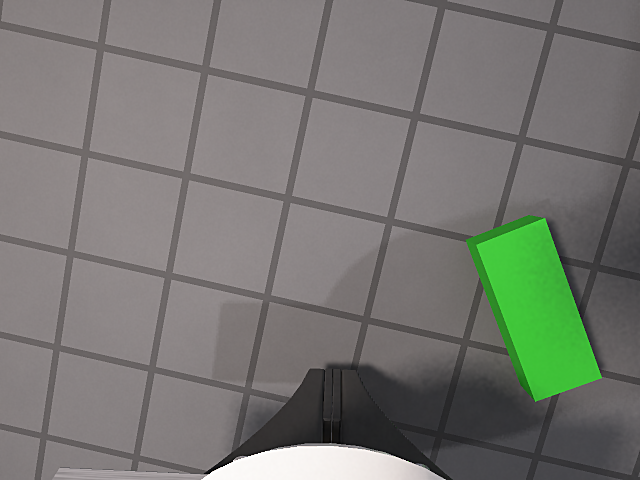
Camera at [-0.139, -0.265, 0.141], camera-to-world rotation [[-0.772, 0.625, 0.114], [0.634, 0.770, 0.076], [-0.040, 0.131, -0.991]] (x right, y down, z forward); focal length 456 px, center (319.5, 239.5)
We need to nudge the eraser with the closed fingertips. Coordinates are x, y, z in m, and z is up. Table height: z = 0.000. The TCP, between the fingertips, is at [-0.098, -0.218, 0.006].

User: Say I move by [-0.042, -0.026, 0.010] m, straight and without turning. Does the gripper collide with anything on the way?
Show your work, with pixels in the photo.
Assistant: Path of the gripper's tip: [332, 380] to [391, 235]
Height above the table: 0.006 m to 0.017 m
Nothing is in the way.
Answer: No
